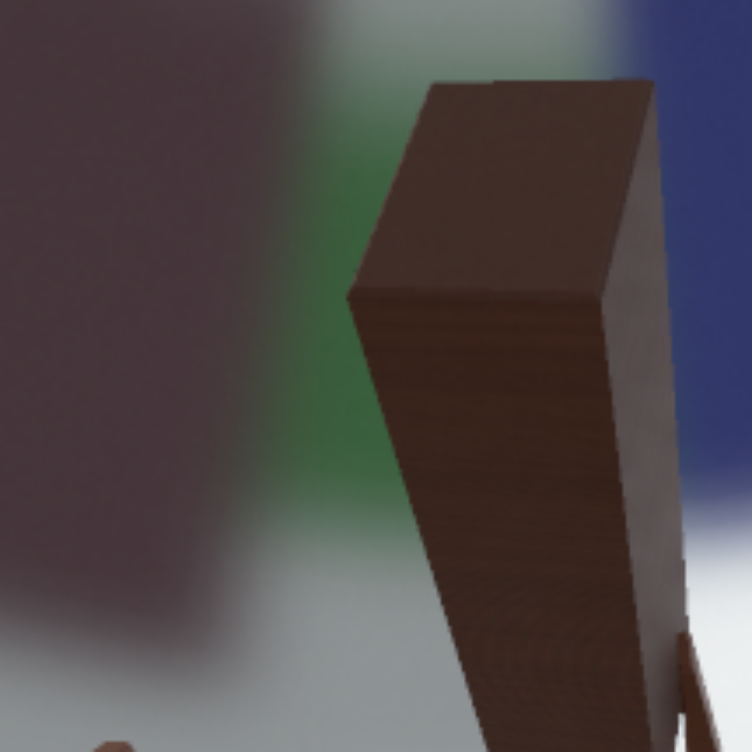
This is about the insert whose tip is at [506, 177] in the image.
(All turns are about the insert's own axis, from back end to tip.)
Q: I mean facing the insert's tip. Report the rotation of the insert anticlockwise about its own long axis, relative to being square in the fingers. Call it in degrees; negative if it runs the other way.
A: -11.8
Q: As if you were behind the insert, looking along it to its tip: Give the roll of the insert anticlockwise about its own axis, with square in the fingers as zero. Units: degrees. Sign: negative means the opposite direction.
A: 11.8
